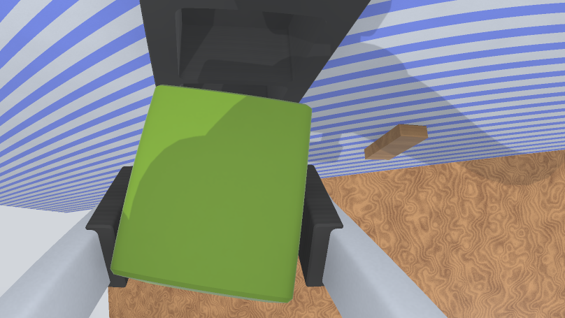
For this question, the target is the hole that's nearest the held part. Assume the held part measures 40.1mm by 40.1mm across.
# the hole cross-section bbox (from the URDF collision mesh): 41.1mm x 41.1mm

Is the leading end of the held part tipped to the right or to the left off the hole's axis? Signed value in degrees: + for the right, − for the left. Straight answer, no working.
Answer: 9.8
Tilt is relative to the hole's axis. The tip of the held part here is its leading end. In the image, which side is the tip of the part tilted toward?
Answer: Right
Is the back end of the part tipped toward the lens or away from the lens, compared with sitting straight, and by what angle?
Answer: Toward the lens, 7.9°
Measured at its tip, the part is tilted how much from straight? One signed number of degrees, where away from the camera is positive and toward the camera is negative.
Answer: +7.9°
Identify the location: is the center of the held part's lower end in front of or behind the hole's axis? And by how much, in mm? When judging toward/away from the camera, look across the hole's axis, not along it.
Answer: Behind, 3 mm
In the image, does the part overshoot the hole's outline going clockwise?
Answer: No.
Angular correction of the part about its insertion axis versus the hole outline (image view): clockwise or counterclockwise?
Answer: clockwise
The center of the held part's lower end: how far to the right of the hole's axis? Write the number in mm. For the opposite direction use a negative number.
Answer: -4
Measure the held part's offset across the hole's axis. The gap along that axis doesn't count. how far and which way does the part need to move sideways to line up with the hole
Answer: 4 mm right
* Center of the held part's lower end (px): [232, 128]
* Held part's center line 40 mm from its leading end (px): [209, 264]
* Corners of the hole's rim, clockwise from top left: [174, 8], [328, 18], [291, 83], [178, 79]
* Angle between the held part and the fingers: 45.6 degrees
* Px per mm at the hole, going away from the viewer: 1.7
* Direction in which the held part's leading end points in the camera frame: [0.14, -0.95, 0.28]
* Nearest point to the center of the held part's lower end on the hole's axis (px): [245, 123]
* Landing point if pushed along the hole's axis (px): [231, 56]
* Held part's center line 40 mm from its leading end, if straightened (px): [235, 266]
